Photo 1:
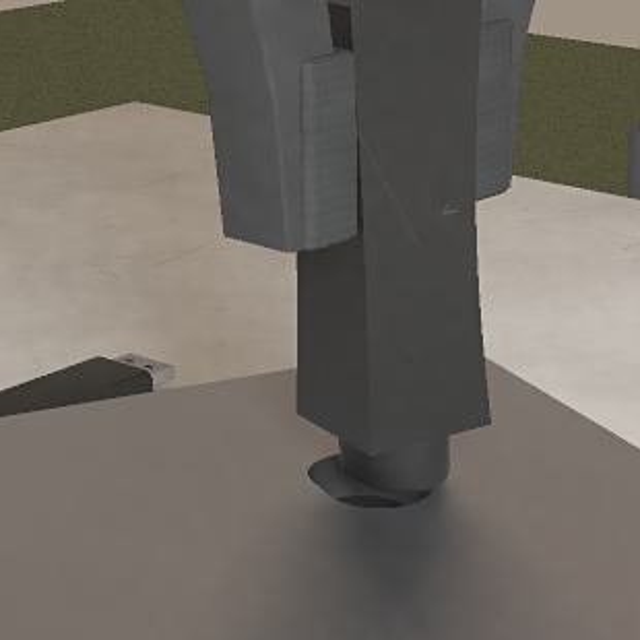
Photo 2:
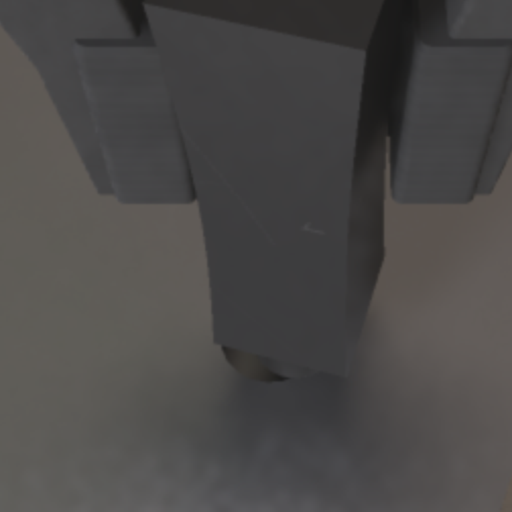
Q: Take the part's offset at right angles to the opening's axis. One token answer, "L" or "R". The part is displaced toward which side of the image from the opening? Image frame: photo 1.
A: R

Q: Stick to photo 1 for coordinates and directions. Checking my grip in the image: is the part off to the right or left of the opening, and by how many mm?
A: Right, 3.3 mm

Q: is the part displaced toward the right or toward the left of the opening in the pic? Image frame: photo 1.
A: toward the right

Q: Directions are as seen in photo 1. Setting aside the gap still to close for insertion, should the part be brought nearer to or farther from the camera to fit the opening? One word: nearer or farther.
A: nearer

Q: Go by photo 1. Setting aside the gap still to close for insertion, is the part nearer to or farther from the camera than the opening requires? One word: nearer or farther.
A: farther

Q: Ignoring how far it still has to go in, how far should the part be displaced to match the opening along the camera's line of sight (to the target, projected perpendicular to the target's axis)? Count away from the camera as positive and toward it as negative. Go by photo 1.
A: -1.8 mm

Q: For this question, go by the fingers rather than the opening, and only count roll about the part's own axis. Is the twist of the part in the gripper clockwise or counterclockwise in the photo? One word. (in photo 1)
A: clockwise

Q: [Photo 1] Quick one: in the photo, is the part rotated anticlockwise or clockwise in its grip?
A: It's rotated clockwise in its grip.

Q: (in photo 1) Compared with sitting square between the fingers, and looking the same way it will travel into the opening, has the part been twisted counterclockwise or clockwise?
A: clockwise

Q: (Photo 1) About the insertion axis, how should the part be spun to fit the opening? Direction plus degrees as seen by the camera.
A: CW 4°

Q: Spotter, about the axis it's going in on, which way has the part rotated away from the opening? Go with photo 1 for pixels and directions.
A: Counterclockwise

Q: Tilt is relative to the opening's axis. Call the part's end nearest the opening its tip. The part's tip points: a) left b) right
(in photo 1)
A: b

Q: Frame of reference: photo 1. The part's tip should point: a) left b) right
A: a

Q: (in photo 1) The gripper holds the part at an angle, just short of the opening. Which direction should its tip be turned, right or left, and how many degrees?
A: Left, 2 degrees
